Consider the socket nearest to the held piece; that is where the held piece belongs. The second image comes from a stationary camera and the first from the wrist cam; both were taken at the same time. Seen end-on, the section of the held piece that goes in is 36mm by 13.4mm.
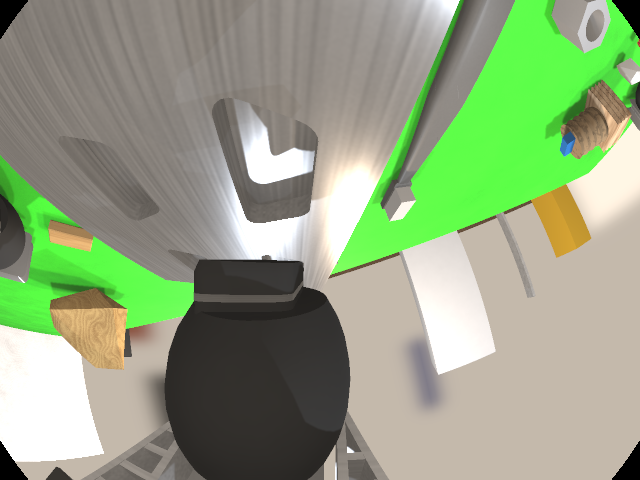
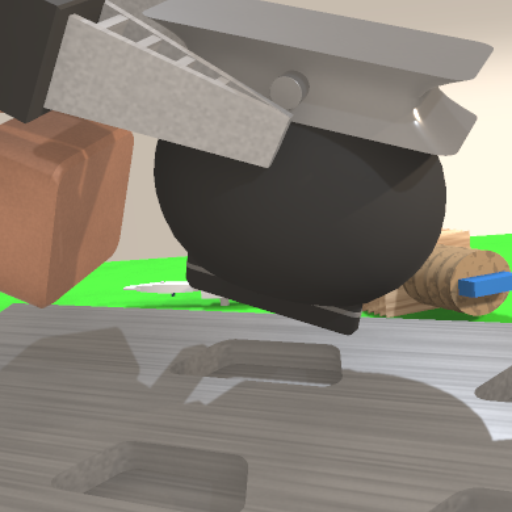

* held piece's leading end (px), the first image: (267, 260)
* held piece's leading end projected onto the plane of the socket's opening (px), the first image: (273, 197)
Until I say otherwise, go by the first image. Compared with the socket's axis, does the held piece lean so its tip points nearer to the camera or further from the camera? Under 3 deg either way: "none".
nearer
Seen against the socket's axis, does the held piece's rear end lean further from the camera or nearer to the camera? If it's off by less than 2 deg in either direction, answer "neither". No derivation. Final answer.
further
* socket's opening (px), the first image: (271, 180)
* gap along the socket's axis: 15.0 mm
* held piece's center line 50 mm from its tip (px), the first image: (273, 451)
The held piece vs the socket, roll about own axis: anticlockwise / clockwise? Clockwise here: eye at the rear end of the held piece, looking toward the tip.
anticlockwise
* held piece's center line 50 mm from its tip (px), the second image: (312, 55)
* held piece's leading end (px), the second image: (277, 296)
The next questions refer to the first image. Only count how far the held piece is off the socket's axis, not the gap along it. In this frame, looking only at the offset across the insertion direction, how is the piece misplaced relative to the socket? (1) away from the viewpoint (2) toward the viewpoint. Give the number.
1
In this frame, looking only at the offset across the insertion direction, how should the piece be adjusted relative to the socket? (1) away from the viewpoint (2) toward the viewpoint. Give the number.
2
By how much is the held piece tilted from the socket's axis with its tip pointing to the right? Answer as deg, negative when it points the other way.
-3
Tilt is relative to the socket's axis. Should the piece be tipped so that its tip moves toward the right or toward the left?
Its tip should move toward the right.
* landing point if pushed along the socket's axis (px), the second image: (290, 362)
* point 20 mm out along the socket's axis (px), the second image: (245, 273)
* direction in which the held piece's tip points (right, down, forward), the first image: [0.03, -1.00, 0.08]
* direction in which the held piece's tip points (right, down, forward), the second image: [-0.08, 0.88, 0.48]
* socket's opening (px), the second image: (263, 360)
